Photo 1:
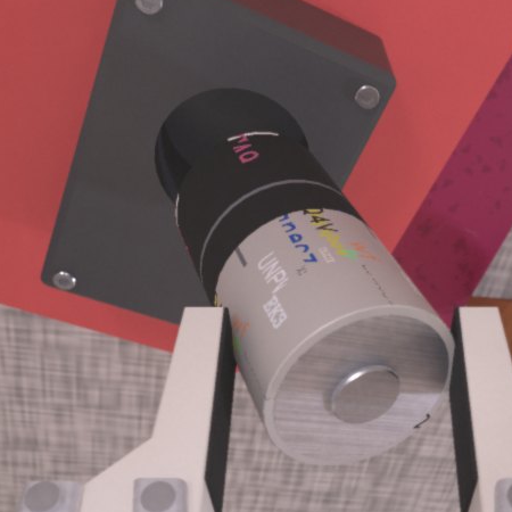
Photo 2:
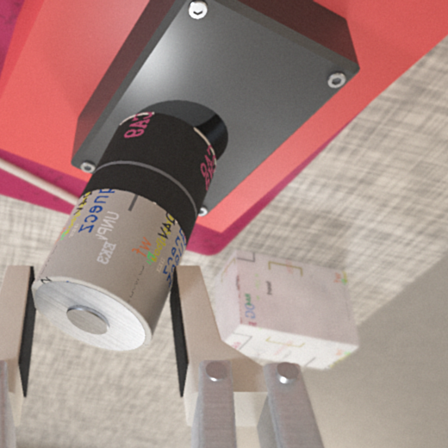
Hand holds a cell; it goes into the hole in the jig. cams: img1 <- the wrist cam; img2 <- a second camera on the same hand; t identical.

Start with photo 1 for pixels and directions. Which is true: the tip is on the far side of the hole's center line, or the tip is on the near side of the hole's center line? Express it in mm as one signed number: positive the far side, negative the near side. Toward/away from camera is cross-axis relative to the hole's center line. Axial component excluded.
4
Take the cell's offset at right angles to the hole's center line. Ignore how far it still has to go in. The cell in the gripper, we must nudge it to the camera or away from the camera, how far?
To the camera, 4 mm.
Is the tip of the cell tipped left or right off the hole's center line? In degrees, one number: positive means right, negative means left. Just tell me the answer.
-17
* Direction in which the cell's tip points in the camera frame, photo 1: [-0.36, -0.62, 0.69]
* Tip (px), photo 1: (253, 205)
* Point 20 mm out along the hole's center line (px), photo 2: (174, 186)
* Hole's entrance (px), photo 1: (233, 163)
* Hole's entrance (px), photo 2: (175, 140)
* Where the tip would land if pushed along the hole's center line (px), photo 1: (253, 180)
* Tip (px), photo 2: (163, 154)
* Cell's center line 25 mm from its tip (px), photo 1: (291, 269)
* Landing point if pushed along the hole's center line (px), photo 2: (164, 129)
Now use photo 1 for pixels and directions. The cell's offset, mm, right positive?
4 mm
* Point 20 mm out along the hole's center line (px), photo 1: (231, 211)
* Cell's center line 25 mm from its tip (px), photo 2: (136, 213)
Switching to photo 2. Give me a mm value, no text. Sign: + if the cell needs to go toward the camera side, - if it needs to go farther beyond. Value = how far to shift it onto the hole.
-5
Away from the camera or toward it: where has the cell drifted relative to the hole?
Toward it
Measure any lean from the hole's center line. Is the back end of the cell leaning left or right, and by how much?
Left, 17°
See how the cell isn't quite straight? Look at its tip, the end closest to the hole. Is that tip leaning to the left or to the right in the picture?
Right
